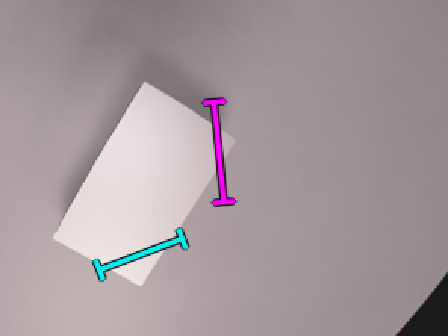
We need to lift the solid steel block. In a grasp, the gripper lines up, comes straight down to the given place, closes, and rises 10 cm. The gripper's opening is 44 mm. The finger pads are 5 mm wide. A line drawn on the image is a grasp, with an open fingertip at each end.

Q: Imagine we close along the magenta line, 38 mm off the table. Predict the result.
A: The fingers miss it, and close on air.
